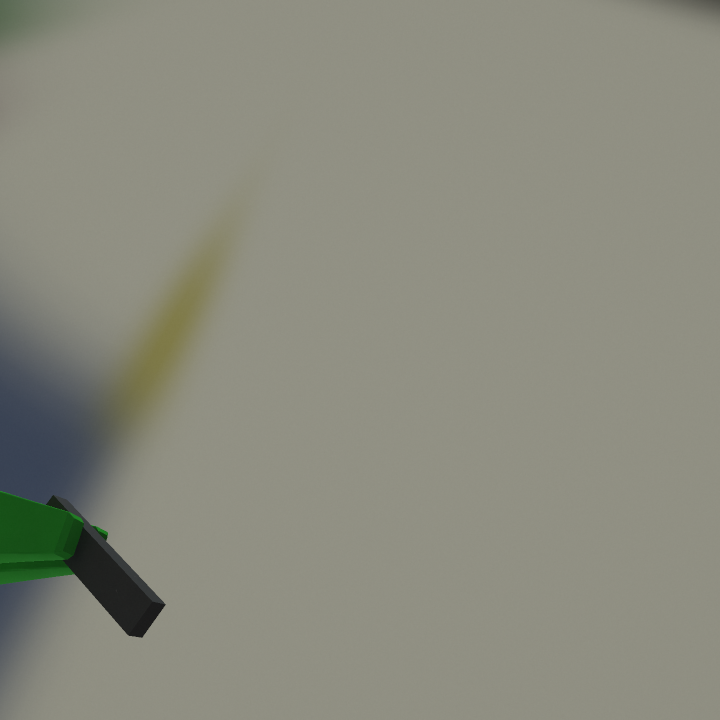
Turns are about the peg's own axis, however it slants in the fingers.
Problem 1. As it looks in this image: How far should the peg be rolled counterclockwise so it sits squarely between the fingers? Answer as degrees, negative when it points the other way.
-7
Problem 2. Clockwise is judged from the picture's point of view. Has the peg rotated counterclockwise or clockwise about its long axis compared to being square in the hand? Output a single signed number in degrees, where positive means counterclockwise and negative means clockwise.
7
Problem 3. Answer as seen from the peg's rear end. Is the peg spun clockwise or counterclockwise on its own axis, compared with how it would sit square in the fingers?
Clockwise
